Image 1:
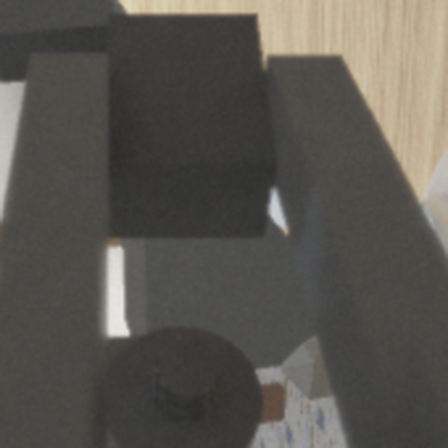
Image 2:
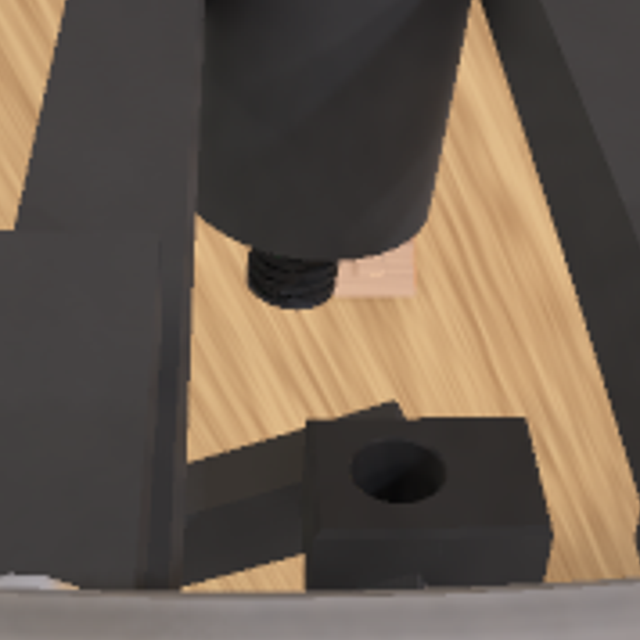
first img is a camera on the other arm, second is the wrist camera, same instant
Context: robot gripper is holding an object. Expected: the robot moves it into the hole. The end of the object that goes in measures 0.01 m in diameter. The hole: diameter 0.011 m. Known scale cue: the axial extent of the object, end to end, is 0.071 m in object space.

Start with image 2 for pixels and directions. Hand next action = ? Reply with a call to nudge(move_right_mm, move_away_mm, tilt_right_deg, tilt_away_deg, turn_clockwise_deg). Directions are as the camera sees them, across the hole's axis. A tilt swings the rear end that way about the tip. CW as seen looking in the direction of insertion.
nudge(13.7, 0.3, -5, 0, 0)
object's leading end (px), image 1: [187, 365]
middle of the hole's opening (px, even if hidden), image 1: [185, 182]
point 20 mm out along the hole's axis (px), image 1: [178, 266]
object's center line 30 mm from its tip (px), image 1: [175, 439]
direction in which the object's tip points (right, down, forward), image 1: [0.01, -0.61, -0.79]
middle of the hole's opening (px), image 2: [398, 469]
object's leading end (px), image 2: [290, 284]
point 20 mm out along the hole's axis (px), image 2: [413, 336]
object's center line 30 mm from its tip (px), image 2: [329, 37]
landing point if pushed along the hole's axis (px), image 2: [280, 461]
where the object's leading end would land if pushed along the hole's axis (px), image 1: [199, 263]

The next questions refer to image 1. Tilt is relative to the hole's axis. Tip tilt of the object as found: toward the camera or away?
As found, the tip is tilted 5° toward the camera.

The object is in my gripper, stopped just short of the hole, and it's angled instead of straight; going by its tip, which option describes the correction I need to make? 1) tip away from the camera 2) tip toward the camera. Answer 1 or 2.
1
